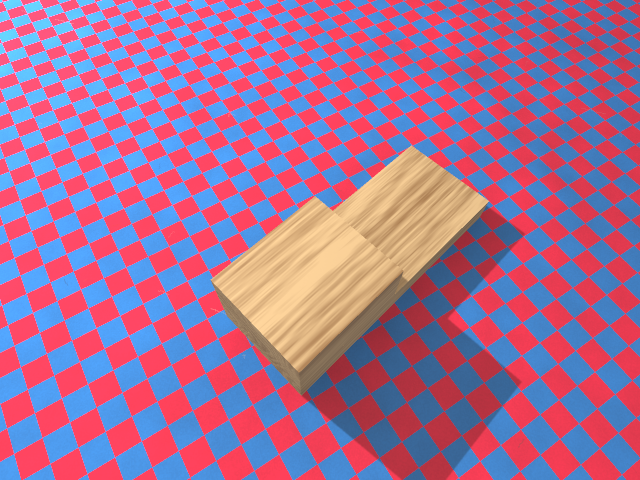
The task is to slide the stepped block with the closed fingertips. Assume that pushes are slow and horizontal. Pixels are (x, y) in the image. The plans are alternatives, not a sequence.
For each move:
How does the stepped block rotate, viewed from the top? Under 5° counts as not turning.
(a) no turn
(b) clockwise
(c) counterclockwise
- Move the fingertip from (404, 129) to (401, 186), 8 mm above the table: b
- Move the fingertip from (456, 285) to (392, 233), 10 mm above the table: c
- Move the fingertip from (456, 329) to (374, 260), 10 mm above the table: c
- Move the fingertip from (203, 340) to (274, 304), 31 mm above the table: a
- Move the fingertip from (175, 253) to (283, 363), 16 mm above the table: c
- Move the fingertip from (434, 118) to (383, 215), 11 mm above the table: a
